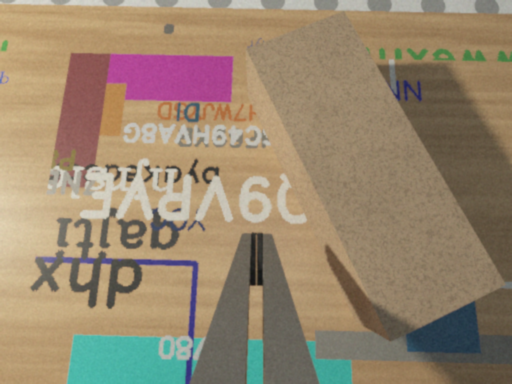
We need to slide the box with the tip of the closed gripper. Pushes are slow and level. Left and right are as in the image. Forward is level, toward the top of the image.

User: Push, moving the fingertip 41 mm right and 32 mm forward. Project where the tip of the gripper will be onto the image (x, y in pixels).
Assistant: [350, 167]

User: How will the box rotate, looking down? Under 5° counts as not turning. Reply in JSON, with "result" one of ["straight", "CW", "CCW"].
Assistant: {"result": "straight"}

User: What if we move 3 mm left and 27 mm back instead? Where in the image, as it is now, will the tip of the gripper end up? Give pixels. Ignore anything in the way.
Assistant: [249, 309]

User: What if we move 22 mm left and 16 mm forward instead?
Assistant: [205, 203]
